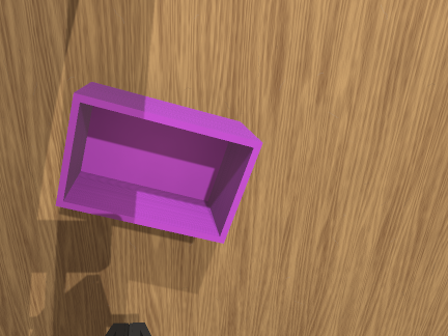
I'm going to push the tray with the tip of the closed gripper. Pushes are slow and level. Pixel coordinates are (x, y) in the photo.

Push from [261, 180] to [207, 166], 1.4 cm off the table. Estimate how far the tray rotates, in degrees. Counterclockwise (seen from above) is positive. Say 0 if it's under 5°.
0
